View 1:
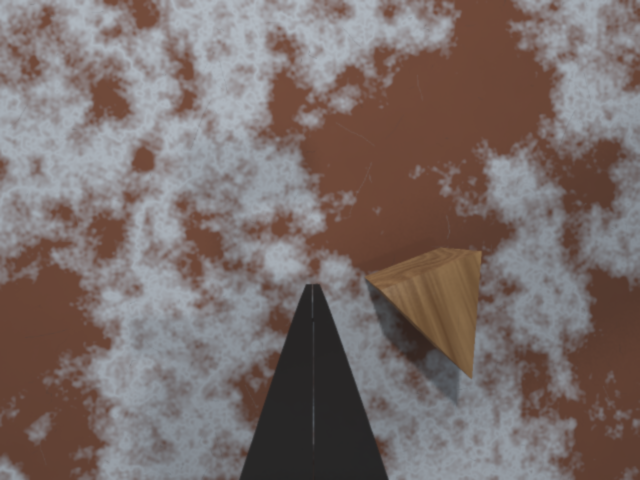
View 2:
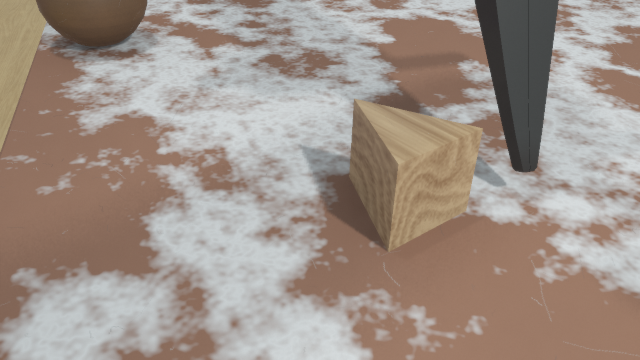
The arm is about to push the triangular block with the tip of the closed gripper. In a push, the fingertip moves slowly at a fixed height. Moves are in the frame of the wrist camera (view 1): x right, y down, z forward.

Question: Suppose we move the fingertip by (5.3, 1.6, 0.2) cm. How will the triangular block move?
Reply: It slides, and turns counterclockwise by about 15° (seen from above).
